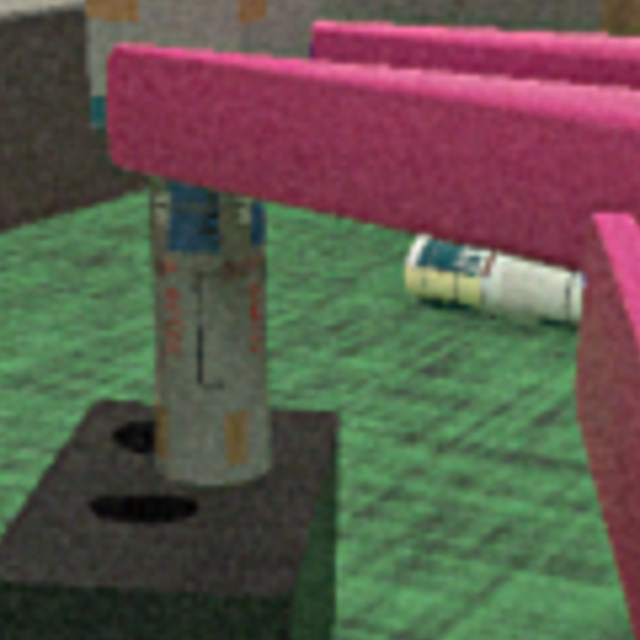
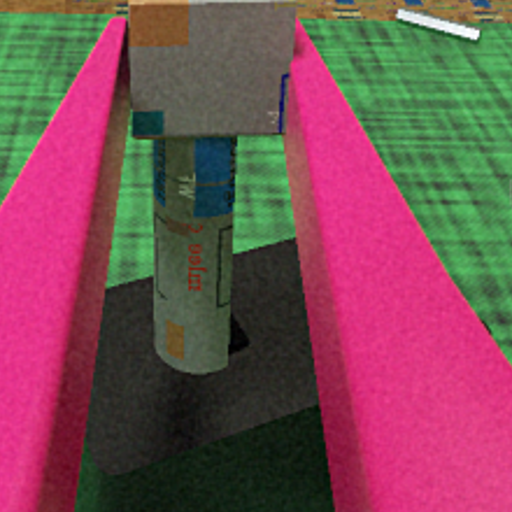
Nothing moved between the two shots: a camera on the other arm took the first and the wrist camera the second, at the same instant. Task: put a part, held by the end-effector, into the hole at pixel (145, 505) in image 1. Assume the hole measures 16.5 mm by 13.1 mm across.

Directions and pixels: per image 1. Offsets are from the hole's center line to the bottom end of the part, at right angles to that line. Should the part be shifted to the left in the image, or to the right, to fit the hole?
It should be shifted to the left.
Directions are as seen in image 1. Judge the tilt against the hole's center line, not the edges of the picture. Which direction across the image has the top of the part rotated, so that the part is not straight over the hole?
Left
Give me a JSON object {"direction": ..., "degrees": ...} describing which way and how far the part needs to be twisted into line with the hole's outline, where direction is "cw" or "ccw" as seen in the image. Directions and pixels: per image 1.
{"direction": "ccw", "degrees": 20}
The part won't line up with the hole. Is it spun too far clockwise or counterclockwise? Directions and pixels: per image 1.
It's spun 20° too far clockwise.
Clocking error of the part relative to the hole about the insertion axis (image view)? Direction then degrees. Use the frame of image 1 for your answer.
CW 20 deg
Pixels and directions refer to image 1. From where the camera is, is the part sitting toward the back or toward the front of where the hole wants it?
front
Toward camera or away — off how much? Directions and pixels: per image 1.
10.9 mm toward the camera.
